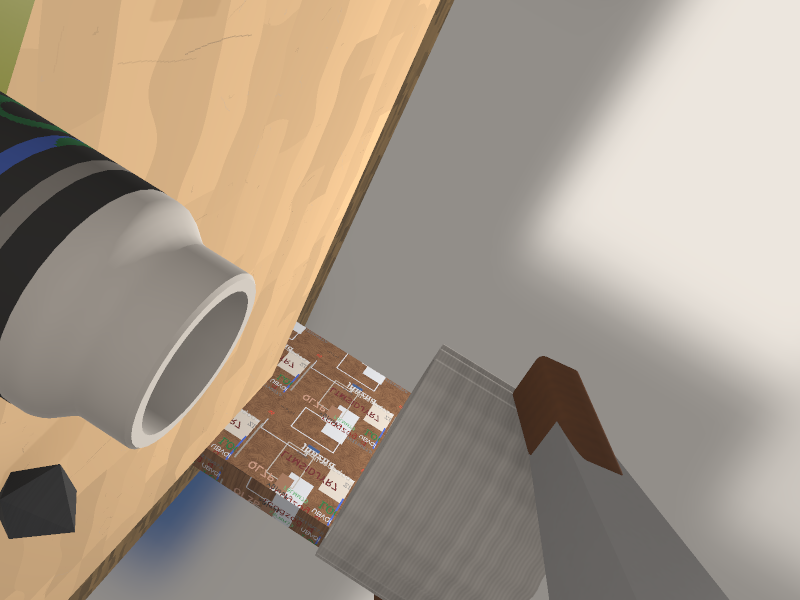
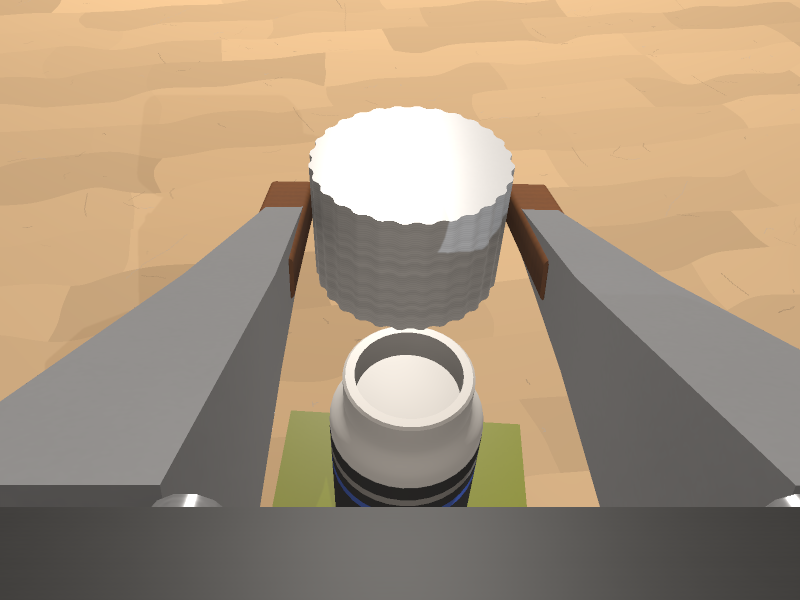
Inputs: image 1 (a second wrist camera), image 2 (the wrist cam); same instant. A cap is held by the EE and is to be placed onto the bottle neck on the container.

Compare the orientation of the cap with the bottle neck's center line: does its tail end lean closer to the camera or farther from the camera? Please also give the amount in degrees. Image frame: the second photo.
0°
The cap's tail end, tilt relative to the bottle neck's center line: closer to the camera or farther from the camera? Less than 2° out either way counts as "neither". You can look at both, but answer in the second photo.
neither
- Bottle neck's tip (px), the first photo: (198, 362)
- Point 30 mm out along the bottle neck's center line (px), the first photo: (355, 462)
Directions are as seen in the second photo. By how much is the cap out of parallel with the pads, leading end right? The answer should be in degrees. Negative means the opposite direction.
0
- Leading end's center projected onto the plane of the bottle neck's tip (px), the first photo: (218, 342)
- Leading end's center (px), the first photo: (381, 445)
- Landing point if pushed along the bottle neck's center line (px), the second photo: (401, 357)
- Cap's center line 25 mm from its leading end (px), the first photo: (512, 529)
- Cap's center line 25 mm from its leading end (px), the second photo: (411, 168)
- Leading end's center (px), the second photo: (406, 263)
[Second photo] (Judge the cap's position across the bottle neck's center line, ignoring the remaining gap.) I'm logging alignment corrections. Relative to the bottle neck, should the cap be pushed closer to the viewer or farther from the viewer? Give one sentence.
It should be pushed closer to the viewer.
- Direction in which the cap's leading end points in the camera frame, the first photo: [-0.85, -0.52, 0.08]
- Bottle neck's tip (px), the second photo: (409, 373)
